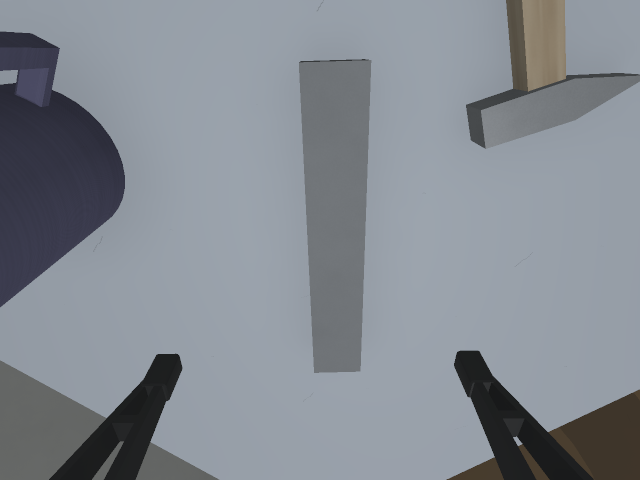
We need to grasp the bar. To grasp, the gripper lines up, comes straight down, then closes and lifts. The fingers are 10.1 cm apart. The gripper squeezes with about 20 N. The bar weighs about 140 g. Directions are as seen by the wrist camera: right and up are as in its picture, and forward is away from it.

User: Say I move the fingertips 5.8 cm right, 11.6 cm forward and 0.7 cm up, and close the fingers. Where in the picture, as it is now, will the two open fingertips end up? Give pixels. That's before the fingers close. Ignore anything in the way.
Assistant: [330, 294] and [475, 292]

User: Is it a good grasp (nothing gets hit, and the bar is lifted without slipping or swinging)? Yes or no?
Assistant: No
